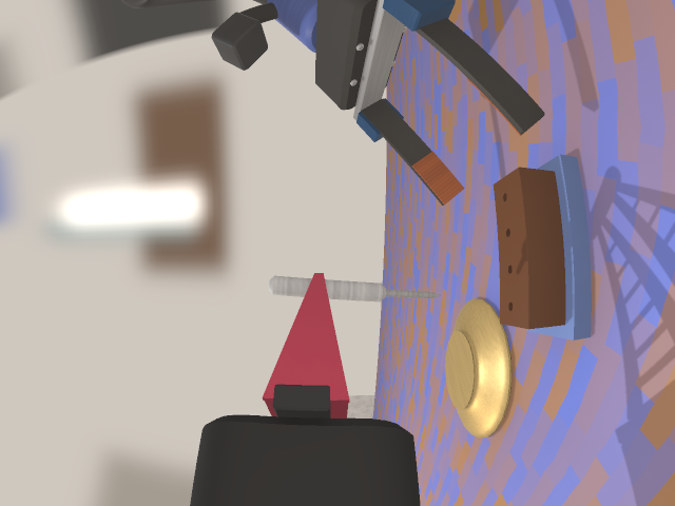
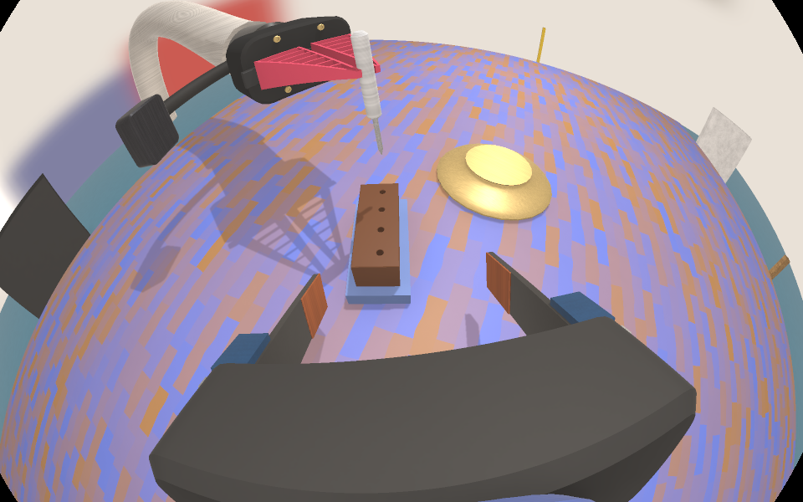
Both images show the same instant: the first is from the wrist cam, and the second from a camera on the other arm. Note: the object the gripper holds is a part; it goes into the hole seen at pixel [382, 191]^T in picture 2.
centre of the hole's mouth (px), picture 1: [510, 306]
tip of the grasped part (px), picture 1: [440, 295]
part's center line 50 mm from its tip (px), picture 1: [337, 289]
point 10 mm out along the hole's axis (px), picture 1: [493, 307]
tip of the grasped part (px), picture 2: [381, 154]
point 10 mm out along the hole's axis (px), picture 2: [381, 181]
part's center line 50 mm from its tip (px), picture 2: [368, 84]
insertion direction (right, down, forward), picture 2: [0.03, 0.59, 0.80]
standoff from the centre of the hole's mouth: 38.2 mm
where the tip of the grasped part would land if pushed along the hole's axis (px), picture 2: [384, 197]
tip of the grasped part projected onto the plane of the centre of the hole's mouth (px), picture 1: [508, 292]
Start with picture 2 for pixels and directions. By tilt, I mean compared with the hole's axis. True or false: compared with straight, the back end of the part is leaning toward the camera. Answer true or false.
true
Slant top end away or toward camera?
away
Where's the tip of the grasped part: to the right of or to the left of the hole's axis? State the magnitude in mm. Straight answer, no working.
right, 1.5 mm
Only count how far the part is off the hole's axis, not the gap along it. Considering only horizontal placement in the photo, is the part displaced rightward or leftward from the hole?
It's displaced rightward.
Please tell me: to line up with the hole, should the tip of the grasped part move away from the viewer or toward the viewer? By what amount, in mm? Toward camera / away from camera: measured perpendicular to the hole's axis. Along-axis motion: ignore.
away, 7.0 mm
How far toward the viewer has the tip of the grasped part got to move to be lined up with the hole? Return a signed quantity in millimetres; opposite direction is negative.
-7.0
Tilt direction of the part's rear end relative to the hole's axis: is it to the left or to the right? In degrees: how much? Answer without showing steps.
left, 5°
